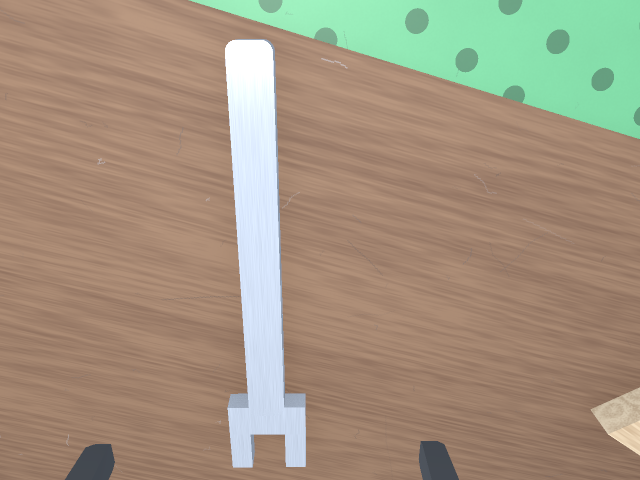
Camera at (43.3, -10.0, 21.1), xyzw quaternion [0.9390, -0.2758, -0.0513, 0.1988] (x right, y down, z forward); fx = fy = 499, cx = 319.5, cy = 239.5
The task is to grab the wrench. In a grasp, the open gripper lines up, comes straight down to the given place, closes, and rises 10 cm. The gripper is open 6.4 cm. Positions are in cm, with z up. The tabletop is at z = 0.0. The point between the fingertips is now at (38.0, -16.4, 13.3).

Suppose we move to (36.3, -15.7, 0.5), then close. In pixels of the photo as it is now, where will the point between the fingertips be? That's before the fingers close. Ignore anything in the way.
(250, 231)

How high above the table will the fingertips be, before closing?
0.5 cm

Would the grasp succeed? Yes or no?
Yes

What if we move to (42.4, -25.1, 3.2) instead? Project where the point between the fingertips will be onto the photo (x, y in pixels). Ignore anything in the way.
(481, 351)

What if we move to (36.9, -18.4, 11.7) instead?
(279, 467)

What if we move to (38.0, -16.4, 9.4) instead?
(278, 342)

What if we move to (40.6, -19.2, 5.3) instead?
(386, 297)

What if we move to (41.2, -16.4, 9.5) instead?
(377, 289)

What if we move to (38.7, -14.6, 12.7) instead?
(245, 359)
